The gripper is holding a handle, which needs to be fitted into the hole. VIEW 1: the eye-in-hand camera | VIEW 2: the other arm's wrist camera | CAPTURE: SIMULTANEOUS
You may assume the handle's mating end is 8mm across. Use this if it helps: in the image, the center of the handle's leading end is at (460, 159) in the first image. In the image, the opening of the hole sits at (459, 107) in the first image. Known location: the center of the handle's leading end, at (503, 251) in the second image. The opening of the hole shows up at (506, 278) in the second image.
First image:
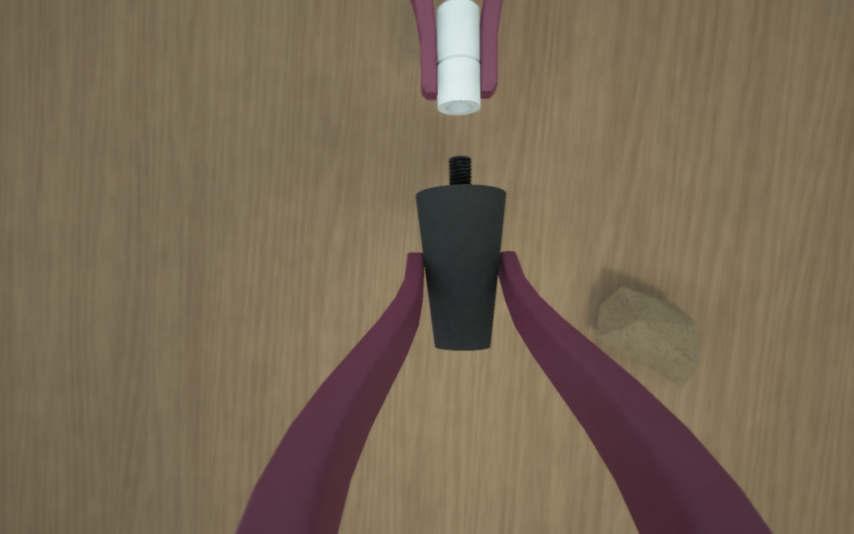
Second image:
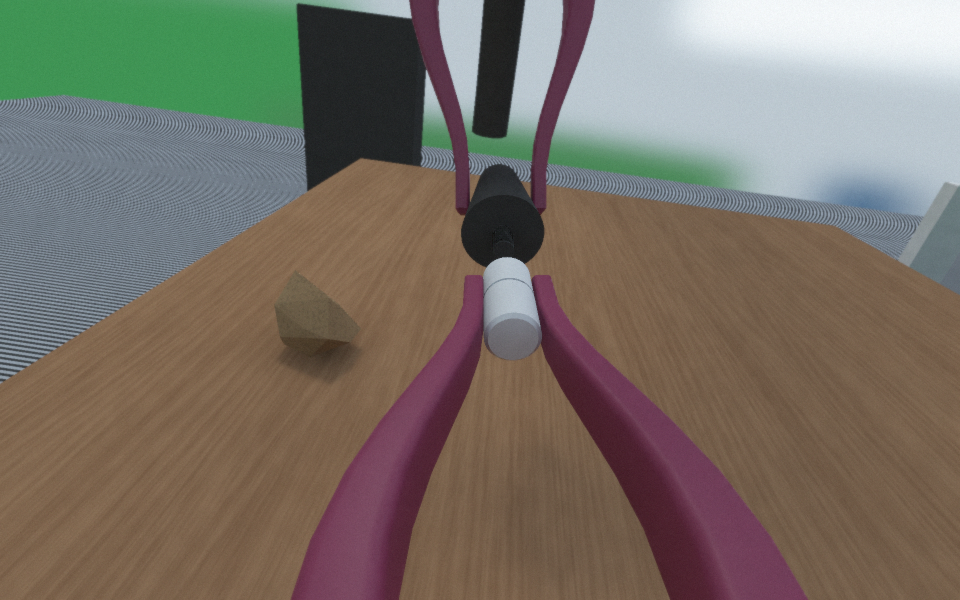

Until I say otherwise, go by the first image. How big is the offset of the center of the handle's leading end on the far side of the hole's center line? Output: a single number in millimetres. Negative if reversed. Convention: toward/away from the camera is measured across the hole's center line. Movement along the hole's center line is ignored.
-1.5

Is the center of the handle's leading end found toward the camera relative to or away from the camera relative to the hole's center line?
toward

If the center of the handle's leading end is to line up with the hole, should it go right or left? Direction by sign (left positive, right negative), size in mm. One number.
0.2

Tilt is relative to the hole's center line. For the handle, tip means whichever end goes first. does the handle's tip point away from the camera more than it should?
yes

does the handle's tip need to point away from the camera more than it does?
no
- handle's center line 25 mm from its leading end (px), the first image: (461, 231)
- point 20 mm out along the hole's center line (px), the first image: (459, 166)
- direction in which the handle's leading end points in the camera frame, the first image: [-0.01, -1.00, 0.05]
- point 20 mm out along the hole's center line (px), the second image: (503, 252)
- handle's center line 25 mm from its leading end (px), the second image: (501, 220)
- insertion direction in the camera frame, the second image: [0.00, 0.50, -0.87]
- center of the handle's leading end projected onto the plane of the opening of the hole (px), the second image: (506, 274)
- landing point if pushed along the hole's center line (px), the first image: (459, 106)
